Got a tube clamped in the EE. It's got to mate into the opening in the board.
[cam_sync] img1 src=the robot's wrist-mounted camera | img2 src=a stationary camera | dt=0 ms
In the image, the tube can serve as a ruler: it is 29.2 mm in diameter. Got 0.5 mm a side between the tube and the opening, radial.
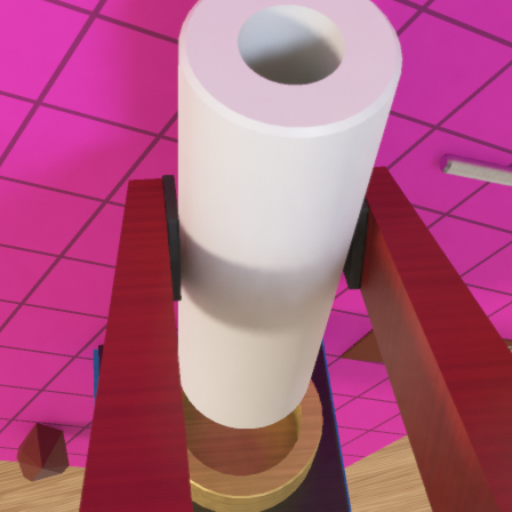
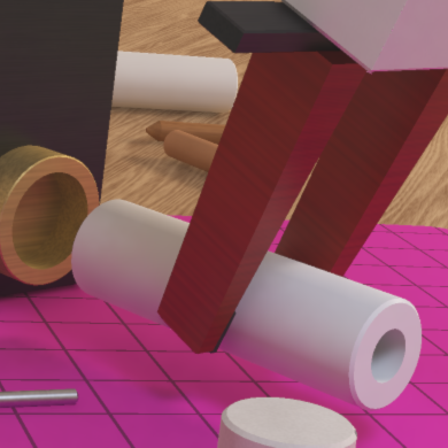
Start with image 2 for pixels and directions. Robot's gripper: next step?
Move the tube 1 mm toward the top of the picture and 1 mm nearer to the camera. Then push it straight in.
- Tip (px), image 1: (244, 364)
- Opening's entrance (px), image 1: (239, 413)
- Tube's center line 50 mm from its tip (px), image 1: (261, 248)
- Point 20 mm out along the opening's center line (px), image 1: (244, 381)
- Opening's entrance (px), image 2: (50, 220)
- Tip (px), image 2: (108, 248)
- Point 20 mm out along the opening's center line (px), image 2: (95, 238)
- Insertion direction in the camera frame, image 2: [-0.72, -0.20, 0.67]
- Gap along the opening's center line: 26 mm
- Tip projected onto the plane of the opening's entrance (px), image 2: (50, 225)
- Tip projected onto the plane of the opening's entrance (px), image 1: (238, 407)
